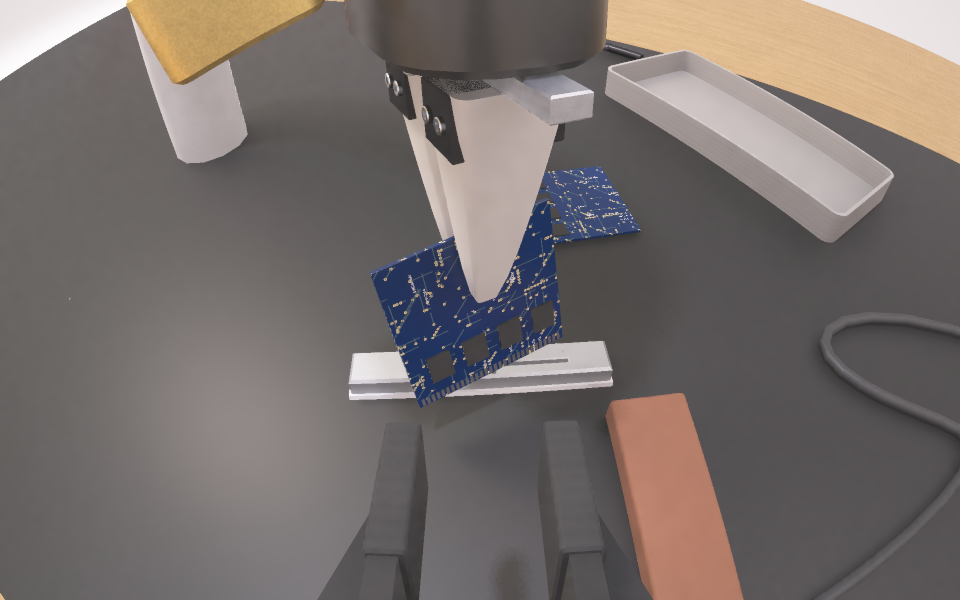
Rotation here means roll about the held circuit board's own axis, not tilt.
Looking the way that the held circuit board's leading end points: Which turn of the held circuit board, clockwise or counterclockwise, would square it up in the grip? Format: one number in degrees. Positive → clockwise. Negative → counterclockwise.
3

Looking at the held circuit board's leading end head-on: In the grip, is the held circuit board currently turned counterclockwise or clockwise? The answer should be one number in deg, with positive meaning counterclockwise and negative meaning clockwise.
-3
